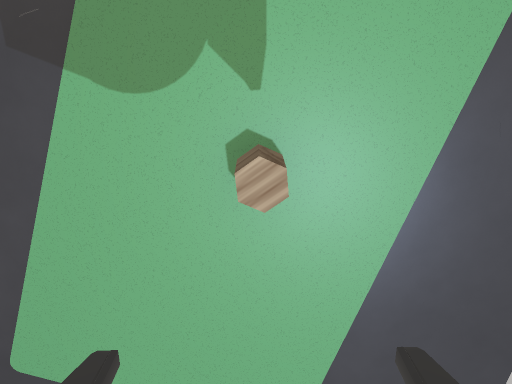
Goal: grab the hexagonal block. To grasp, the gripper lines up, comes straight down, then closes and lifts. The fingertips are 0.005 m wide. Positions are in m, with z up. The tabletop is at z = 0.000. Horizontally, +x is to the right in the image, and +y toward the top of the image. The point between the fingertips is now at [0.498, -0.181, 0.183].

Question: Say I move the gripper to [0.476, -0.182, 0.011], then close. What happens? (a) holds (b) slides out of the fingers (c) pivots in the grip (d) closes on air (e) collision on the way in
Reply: e
